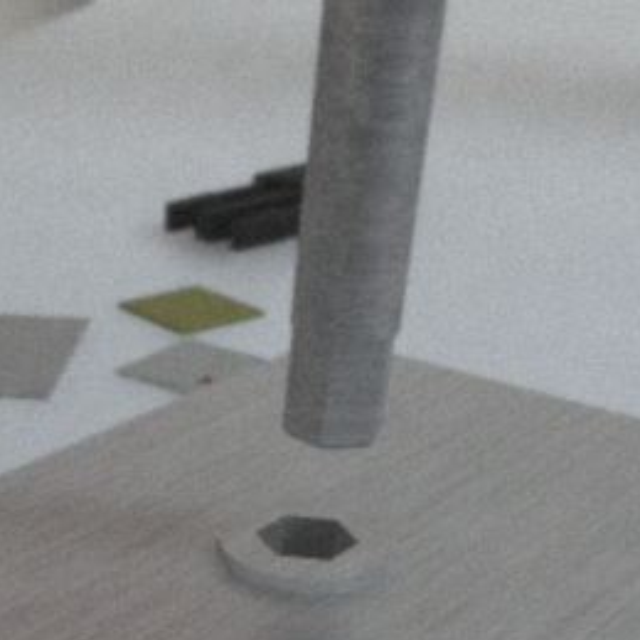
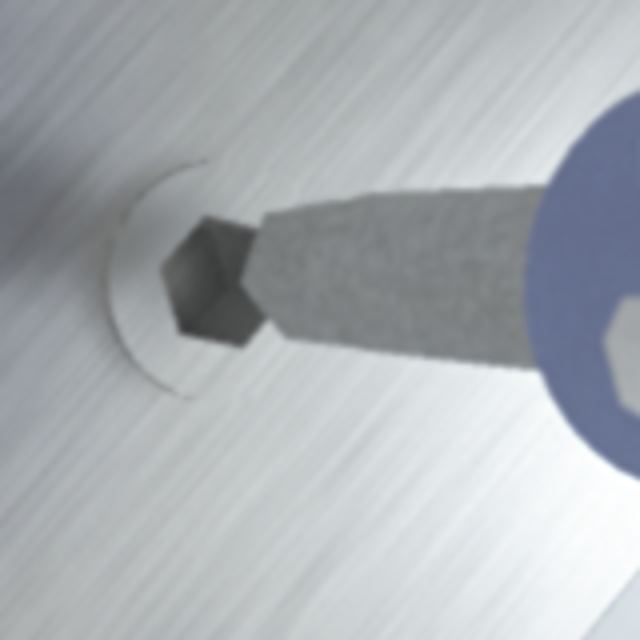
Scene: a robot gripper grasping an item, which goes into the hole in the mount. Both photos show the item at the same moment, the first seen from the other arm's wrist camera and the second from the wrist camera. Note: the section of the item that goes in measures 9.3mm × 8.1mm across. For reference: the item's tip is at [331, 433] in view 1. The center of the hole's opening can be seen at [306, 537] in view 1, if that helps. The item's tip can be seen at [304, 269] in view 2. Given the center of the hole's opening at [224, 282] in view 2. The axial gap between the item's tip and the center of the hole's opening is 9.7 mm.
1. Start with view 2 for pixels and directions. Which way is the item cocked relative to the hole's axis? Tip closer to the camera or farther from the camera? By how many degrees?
Closer, 2 degrees
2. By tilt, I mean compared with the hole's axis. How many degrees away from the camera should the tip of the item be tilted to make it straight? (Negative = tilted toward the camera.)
2°
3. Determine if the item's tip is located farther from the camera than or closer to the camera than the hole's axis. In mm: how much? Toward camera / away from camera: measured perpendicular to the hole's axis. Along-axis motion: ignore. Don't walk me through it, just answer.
Farther, 1.5 mm
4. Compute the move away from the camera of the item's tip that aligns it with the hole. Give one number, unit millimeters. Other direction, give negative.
-1.5
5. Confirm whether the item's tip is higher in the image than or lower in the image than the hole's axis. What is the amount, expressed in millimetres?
Higher, 1.3 mm
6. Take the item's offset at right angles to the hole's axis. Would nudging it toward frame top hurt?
Yes
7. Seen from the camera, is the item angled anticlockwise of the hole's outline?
Yes
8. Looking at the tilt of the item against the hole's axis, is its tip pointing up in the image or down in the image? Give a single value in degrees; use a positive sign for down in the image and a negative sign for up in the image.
1
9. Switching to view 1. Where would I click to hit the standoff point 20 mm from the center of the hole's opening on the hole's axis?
[324, 326]
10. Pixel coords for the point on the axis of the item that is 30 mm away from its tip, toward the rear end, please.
[375, 78]
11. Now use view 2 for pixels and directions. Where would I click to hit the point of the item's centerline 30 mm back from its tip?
[576, 280]
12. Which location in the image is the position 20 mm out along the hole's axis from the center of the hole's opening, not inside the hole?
[350, 295]
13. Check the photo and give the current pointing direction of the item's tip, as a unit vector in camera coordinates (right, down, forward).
[-0.30, -0.04, 0.95]
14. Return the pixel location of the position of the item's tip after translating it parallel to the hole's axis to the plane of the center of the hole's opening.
[246, 264]
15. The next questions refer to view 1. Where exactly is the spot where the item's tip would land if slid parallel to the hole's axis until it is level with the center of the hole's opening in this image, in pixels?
[322, 531]
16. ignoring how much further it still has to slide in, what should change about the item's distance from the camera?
make it closer
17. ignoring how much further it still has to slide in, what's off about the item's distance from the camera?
it's too far
